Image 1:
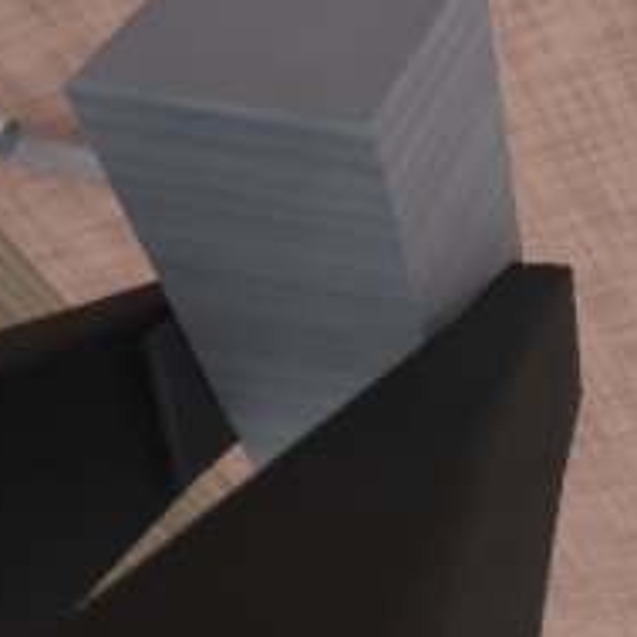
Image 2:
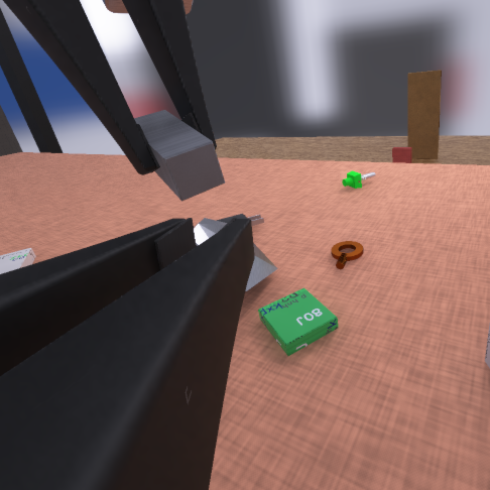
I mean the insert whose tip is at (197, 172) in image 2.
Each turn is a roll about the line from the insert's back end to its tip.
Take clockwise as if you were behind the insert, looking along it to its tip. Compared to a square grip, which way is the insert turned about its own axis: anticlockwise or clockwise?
clockwise
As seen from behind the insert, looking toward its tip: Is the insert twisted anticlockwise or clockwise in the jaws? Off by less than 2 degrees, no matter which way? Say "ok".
clockwise
